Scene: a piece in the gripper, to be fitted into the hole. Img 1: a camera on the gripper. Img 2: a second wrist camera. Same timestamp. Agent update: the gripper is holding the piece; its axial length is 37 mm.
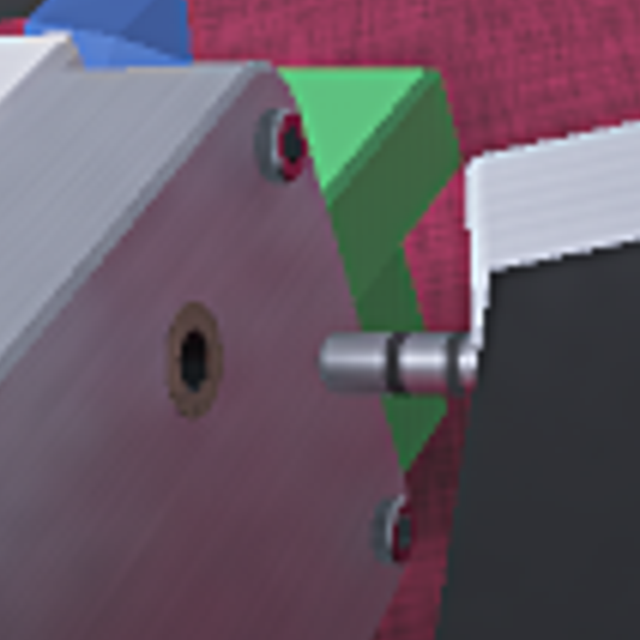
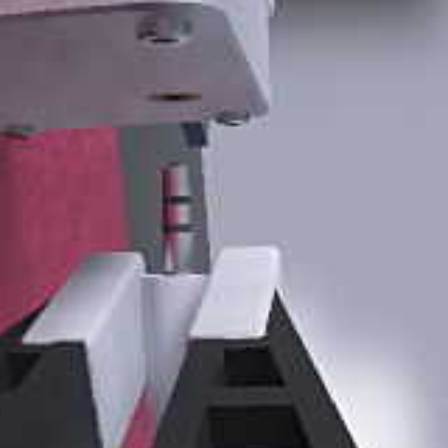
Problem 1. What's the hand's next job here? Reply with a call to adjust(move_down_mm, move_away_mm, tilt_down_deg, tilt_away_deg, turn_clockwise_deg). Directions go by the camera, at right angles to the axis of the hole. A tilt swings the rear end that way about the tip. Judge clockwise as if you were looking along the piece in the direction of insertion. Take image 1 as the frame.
adjust(-0.1, 0.0, 0, 0, 0)
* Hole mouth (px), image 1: (194, 360)
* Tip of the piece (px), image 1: (327, 363)
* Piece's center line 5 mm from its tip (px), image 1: (409, 363)
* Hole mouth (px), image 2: (174, 97)
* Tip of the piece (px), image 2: (175, 164)
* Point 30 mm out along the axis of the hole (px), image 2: (181, 334)
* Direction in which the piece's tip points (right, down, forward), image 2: [-0.04, -1.00, 0.00]
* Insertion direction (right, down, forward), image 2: [-0.04, -1.00, 0.00]
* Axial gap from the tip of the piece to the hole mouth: 9 mm
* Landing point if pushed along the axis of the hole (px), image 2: (173, 97)
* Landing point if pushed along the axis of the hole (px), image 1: (194, 361)
